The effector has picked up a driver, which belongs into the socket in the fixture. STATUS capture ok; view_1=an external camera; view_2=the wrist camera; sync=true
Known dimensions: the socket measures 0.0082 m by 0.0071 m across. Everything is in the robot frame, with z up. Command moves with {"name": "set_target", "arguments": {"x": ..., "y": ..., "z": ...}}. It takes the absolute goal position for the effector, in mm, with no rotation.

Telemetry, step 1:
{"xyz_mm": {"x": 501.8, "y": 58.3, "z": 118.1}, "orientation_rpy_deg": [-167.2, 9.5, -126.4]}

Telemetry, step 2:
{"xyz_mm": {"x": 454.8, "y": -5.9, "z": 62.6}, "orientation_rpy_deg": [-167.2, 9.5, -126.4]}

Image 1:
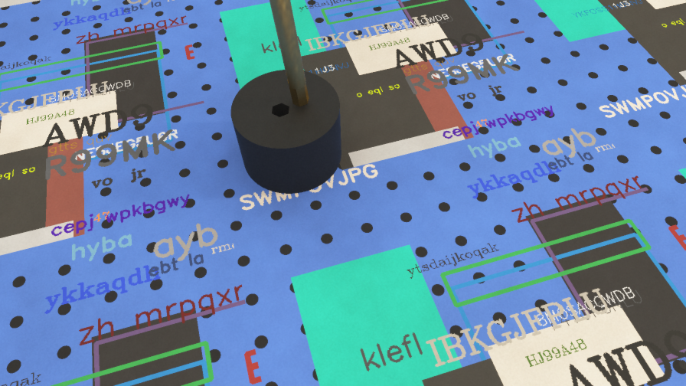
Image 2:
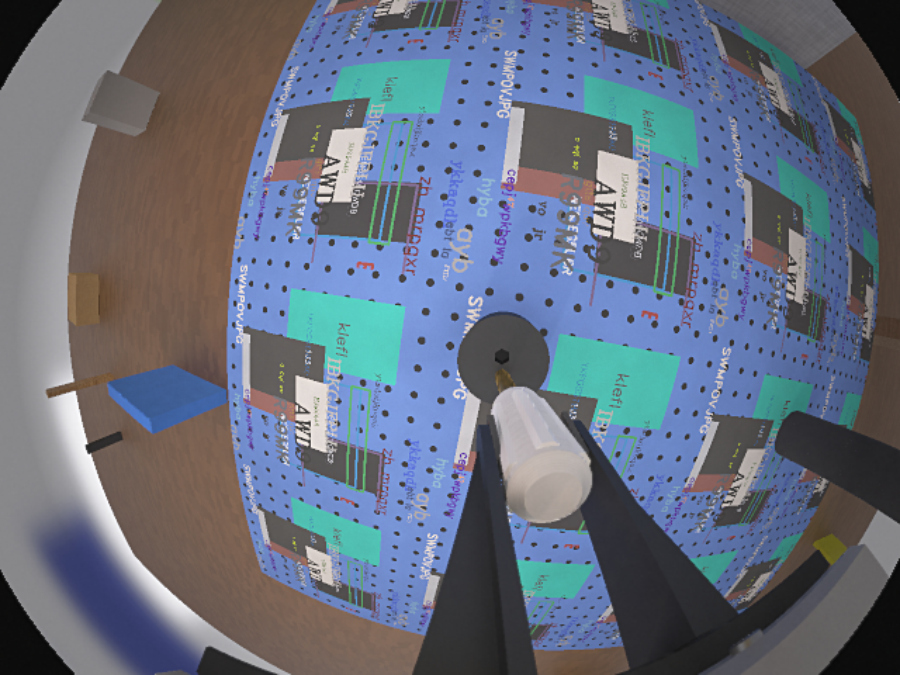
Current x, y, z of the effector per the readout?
{"x": 454.8, "y": -5.9, "z": 62.6}
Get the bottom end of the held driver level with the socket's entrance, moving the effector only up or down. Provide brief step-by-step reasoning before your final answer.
Now at {"x": 454.8, "y": -5.9, "z": 62.6}
Move by {"x": 0.0, "y": 0.0, "z": -0.4}
x: 454.8 + 0.0 = 454.8
y: -5.9 + 0.0 = -5.9
z: 62.6 - 0.4 = 62.2
So: {"name": "set_target", "arguments": {"x": 454.8, "y": -5.9, "z": 62.2}}
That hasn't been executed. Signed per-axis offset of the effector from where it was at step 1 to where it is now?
{"x": -47.0, "y": -64.2, "z": -55.5}
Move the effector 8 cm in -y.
{"name": "set_target", "arguments": {"x": 454.8, "y": -85.9, "z": 62.6}}
